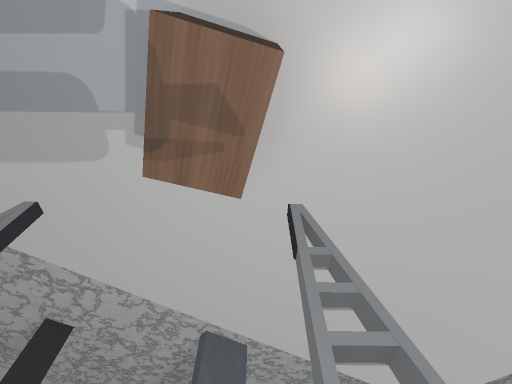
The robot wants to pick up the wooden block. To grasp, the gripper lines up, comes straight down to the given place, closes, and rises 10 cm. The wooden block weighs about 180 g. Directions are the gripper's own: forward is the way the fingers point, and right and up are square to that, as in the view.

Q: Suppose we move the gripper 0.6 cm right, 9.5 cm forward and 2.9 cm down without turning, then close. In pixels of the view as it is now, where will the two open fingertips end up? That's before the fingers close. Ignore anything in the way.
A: [153, 162] and [280, 163]

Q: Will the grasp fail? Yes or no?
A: Yes

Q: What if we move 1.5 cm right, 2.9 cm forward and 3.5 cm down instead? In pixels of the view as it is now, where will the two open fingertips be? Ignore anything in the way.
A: [133, 227] and [305, 229]

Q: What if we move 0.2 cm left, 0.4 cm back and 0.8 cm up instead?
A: [17, 196] and [283, 199]

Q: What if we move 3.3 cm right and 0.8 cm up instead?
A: [121, 190] and [378, 193]

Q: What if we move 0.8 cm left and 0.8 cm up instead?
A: [10, 190] and [267, 192]

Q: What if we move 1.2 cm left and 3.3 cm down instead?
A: [46, 265] and [255, 267]

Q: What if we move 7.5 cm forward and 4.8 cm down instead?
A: [141, 198] and [272, 199]

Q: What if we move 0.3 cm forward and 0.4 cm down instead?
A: [50, 209] and [286, 211]

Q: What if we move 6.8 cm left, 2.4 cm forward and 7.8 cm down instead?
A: [13, 284] and [165, 285]
